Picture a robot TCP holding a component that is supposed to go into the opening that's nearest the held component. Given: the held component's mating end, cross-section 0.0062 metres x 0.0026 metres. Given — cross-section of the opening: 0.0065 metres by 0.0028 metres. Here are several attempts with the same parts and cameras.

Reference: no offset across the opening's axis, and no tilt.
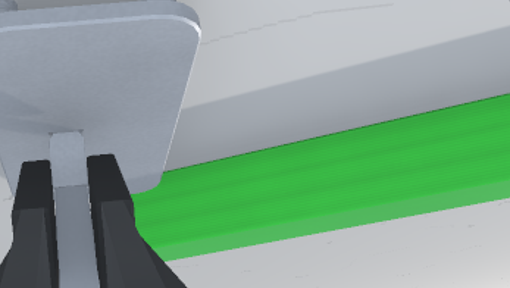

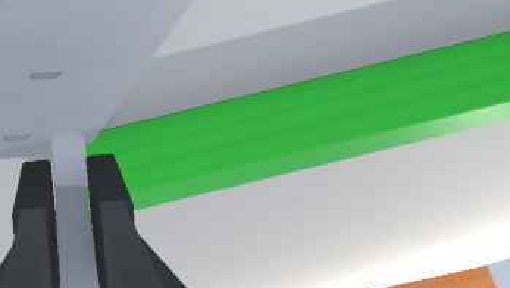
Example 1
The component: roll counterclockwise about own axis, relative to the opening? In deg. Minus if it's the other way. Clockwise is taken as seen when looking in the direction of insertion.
0.7
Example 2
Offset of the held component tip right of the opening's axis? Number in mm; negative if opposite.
1
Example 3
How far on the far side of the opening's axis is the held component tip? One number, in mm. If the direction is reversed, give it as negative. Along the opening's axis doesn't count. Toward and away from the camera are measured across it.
0
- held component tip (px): [65, 134]
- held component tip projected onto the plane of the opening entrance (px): [52, 75]
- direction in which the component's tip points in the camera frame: [-0.10, -0.91, 0.39]

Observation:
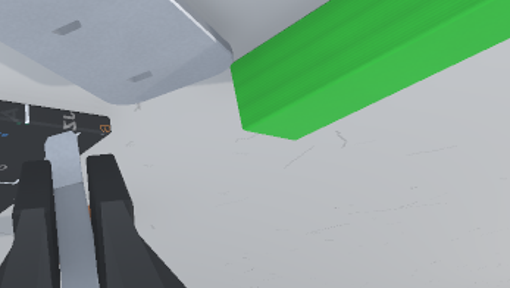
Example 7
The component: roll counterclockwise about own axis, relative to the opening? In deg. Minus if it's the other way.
-14.6
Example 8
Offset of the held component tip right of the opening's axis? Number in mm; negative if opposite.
-3
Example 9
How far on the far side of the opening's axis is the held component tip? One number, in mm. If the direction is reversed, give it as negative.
-1
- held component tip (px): [61, 135]
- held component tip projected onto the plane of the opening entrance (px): [52, 27]
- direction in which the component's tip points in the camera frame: [-0.15, -0.89, 0.43]

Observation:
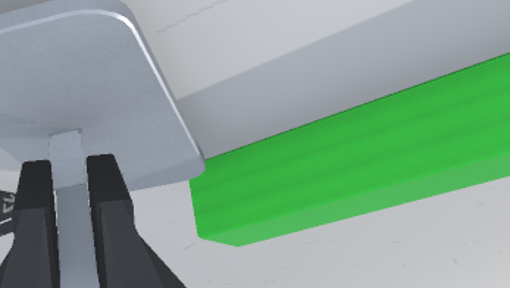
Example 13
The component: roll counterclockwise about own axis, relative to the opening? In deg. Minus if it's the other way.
0.0
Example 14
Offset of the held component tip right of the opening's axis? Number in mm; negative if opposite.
0
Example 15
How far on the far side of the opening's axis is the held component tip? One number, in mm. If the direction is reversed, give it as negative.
0
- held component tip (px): [66, 134]
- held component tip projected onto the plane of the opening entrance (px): [66, 133]
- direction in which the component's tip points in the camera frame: [-0.10, -0.91, 0.39]

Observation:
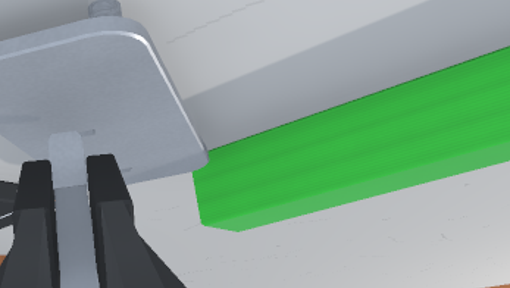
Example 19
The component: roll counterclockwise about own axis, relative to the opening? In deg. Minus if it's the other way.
-14.3
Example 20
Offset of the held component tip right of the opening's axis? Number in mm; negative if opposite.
-3
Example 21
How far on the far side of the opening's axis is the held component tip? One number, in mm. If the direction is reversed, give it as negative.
-9
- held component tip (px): [64, 134]
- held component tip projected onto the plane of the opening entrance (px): [62, 120]
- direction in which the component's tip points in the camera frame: [-0.12, -0.93, 0.35]
